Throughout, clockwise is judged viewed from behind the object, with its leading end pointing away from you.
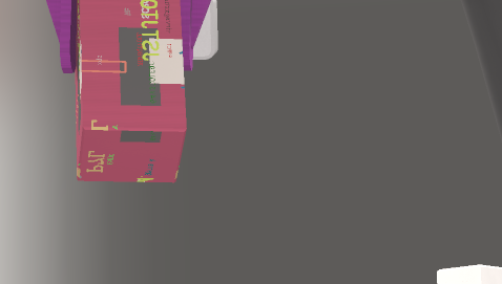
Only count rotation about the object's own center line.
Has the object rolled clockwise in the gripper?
no

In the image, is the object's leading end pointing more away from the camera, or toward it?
toward

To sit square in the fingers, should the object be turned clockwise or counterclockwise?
clockwise
